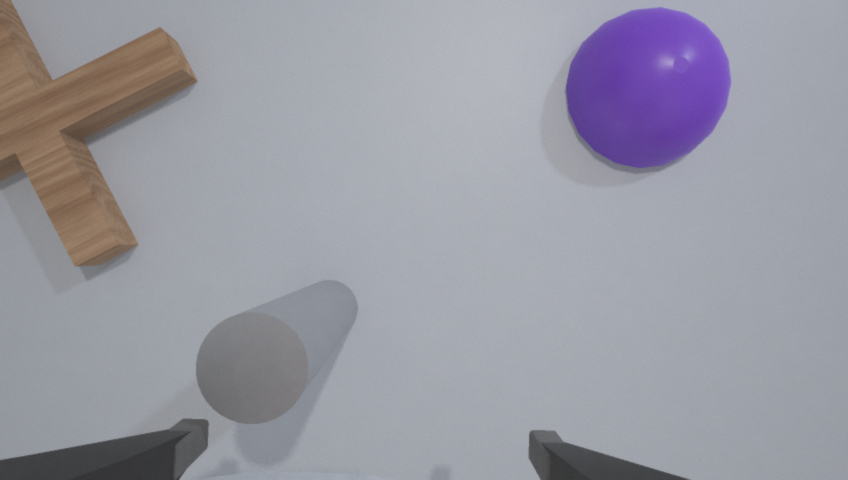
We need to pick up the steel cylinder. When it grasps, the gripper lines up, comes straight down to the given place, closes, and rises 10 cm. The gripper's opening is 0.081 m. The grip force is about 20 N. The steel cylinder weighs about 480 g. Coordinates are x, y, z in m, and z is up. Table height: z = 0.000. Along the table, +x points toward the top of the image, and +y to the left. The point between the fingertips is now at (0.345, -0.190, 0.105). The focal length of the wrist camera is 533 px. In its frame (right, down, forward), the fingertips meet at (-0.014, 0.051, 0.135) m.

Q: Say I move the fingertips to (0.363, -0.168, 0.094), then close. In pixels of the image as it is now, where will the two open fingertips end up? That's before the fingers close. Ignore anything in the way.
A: (145, 354) and (441, 364)

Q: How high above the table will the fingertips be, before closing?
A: 0.094 m

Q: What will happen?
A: It's held firmly, and lifts cleanly.

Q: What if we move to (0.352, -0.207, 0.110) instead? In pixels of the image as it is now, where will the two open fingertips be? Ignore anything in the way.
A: (273, 412) and (600, 423)

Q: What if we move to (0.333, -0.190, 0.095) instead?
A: (222, 466) and (520, 475)

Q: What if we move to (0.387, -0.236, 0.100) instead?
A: (392, 266) and (694, 278)

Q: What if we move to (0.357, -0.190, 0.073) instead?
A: (248, 359) and (505, 368)

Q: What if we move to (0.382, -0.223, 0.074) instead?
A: (353, 279) and (610, 289)

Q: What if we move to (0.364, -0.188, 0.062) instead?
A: (252, 332) and (495, 341)
